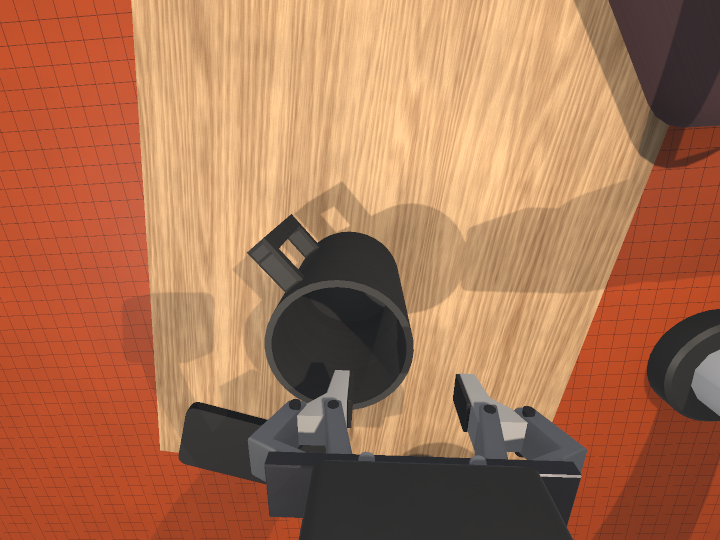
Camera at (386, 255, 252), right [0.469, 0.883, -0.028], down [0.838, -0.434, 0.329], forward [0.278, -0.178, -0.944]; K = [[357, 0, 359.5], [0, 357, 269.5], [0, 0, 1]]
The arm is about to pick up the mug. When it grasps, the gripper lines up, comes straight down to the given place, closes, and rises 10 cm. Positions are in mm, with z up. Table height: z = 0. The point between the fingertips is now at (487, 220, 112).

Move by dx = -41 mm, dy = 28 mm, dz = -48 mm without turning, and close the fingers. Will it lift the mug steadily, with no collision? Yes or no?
No

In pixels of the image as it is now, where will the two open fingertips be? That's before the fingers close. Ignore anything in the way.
(366, 253) and (452, 255)
